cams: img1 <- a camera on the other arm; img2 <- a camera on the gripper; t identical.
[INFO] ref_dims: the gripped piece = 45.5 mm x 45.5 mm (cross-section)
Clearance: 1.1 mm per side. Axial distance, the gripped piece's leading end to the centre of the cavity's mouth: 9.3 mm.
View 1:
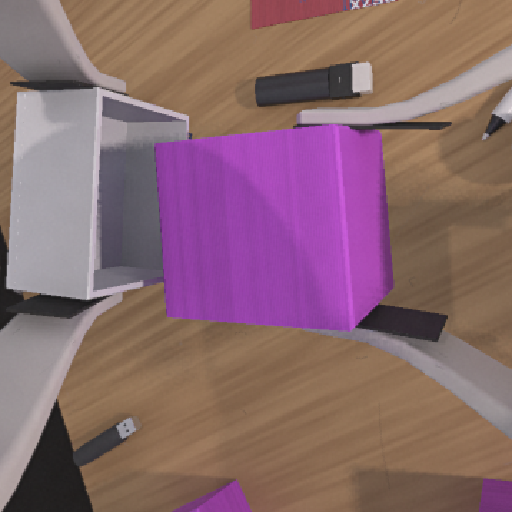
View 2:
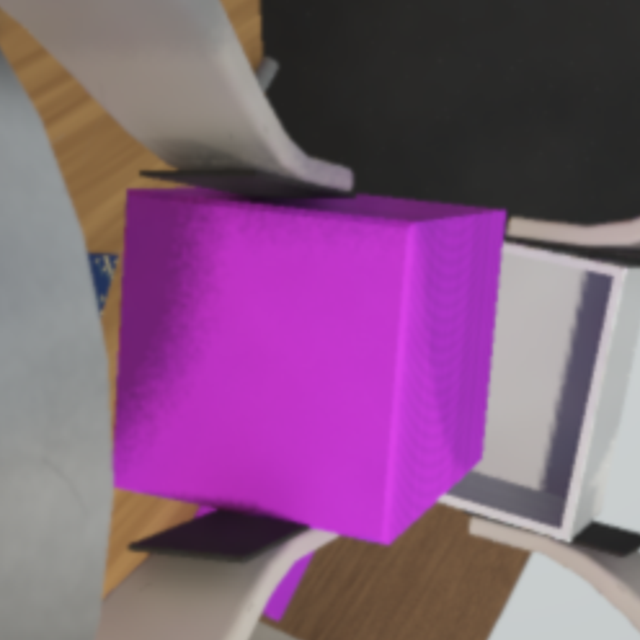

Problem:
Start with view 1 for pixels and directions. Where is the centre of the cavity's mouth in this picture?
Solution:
(146, 194)

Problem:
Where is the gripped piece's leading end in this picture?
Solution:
(199, 221)

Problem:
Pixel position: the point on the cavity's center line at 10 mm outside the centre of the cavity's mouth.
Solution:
(178, 195)

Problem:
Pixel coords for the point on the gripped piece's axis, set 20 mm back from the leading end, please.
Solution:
(263, 219)

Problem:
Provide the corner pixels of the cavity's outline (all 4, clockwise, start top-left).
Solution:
(102, 95), (186, 120), (180, 272), (93, 291)

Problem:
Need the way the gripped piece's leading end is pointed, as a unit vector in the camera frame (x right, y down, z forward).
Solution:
[-0.85, 0.08, 0.53]

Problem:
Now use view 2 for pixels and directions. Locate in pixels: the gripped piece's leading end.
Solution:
(378, 319)

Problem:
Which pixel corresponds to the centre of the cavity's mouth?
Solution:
(467, 372)

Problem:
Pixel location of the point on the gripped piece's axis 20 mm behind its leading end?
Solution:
(334, 334)

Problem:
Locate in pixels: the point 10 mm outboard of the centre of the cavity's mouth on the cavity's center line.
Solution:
(448, 377)

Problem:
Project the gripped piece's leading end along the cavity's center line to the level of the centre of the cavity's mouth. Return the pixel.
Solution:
(398, 317)

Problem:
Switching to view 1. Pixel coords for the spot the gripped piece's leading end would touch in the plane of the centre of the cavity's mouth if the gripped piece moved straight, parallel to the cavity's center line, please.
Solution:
(171, 219)

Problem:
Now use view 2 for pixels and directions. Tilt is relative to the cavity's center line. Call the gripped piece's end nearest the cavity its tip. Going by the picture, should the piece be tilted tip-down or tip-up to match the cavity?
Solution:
tip-down

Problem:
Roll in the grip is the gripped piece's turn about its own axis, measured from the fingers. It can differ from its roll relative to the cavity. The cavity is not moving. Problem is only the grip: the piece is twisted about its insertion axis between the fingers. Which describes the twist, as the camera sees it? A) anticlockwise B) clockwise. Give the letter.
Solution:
B

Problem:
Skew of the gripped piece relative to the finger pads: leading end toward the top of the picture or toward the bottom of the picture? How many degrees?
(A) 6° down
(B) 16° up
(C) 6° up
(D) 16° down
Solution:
C

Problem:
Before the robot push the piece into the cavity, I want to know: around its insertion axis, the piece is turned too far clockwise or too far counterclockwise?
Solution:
Too far counterclockwise

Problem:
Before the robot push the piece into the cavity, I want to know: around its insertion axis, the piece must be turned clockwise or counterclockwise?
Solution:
Clockwise

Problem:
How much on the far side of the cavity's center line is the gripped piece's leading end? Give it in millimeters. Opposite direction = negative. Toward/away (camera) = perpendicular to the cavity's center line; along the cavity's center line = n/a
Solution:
12

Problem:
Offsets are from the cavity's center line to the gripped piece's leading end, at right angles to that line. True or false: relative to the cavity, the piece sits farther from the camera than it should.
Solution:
True

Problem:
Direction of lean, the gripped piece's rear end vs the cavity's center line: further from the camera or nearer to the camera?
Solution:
nearer

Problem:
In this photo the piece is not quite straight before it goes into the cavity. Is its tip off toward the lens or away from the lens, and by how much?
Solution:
Away from the lens, 2°

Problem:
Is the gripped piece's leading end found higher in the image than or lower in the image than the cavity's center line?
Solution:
higher

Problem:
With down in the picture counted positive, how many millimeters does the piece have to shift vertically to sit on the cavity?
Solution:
13 mm

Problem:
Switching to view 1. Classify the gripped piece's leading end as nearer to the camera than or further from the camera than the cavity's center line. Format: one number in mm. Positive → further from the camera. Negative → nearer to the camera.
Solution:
16

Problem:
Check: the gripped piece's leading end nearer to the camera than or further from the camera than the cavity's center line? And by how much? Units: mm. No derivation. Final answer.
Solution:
16 mm further
